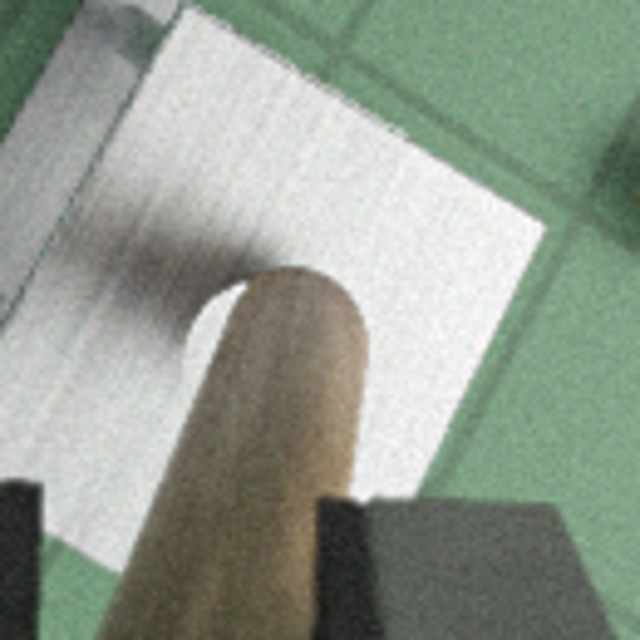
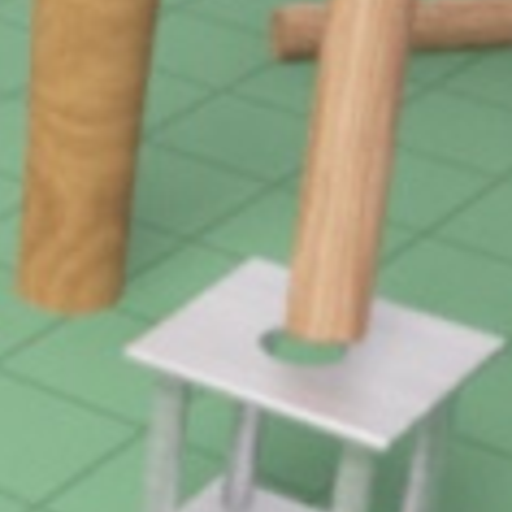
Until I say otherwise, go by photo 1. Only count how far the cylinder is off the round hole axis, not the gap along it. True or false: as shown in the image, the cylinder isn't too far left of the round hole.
True
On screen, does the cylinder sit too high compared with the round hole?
Yes
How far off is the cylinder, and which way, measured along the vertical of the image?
2.4 mm toward the top
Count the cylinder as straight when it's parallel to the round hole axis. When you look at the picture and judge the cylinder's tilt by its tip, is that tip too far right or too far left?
The tip is too far right.
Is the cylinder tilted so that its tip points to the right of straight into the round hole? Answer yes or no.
yes
